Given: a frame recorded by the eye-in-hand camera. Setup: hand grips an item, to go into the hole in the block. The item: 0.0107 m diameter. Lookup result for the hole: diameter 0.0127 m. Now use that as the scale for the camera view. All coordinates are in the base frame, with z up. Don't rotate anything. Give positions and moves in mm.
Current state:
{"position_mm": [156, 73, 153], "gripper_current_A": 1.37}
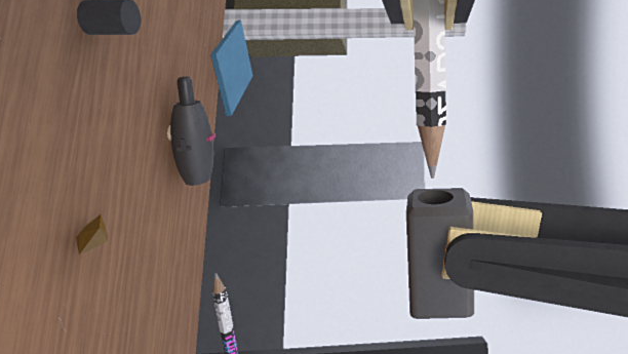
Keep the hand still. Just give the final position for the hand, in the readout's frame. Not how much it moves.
[156, 73, 153]
